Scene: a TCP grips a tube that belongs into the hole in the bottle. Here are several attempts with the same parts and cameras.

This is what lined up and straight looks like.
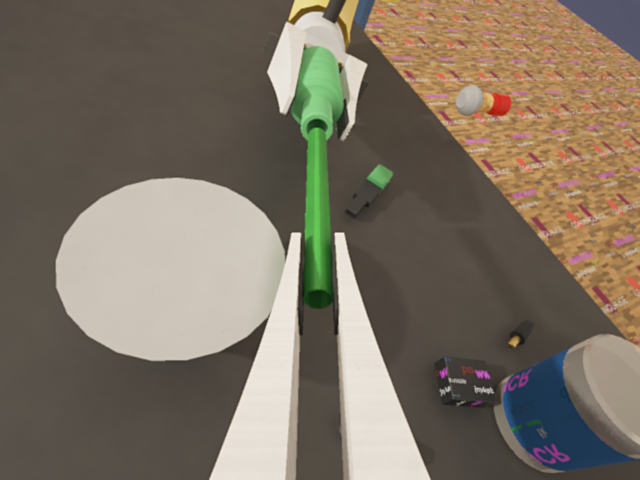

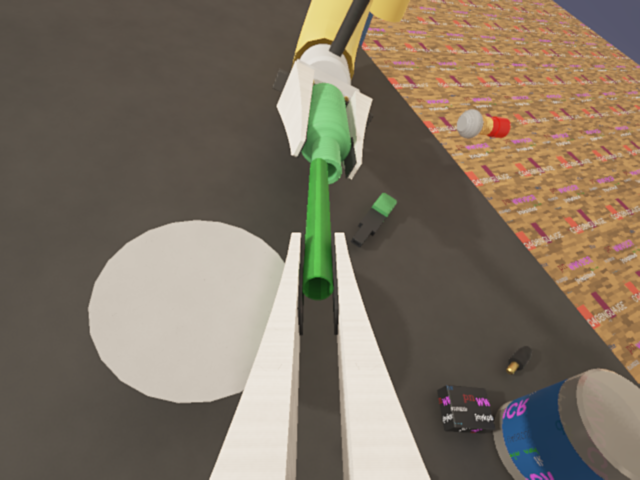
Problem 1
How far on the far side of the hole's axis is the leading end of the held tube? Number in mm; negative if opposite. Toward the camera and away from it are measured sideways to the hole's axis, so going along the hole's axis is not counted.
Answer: -8.5
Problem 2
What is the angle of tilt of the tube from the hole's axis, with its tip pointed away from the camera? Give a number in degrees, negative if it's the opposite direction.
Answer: 11.2
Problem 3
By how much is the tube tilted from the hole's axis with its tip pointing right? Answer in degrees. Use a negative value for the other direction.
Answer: 0.2

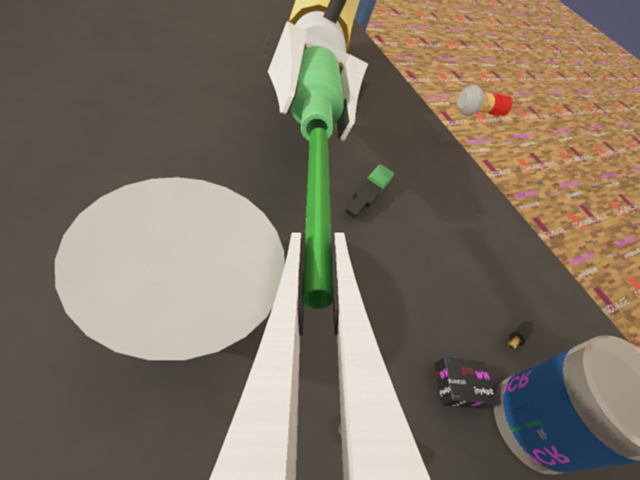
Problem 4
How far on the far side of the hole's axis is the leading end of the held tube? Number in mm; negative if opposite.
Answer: 0.2
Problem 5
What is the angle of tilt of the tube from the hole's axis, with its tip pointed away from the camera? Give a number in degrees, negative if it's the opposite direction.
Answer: 0.0
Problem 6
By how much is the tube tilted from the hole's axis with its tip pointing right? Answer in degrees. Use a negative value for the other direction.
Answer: 0.3

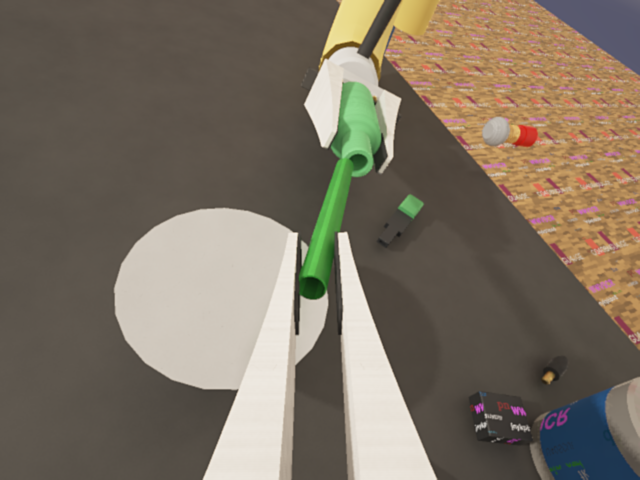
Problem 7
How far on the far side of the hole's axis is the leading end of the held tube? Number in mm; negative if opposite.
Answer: -2.3
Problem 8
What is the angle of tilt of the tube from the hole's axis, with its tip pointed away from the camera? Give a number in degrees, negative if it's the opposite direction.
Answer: 9.0
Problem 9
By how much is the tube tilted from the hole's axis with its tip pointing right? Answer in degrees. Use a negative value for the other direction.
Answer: 5.7
